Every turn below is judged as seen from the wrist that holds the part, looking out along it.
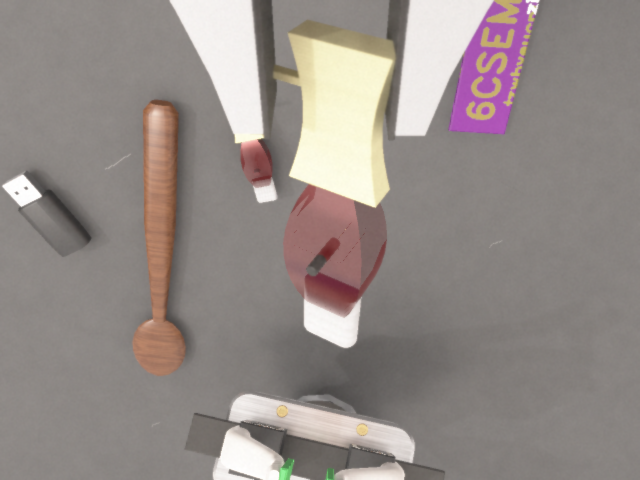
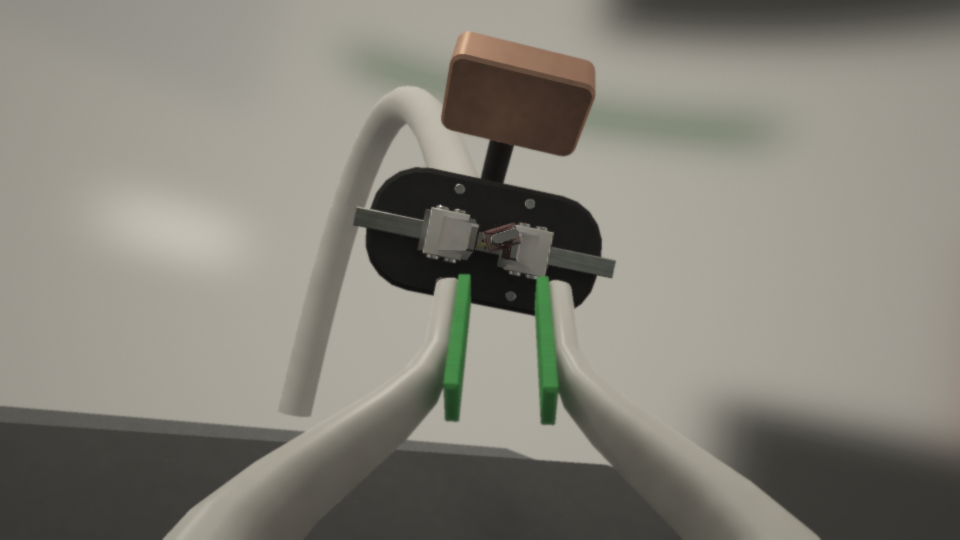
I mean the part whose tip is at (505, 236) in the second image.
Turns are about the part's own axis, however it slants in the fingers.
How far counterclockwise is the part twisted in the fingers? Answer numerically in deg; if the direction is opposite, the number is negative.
-29
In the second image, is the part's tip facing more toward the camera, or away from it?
toward
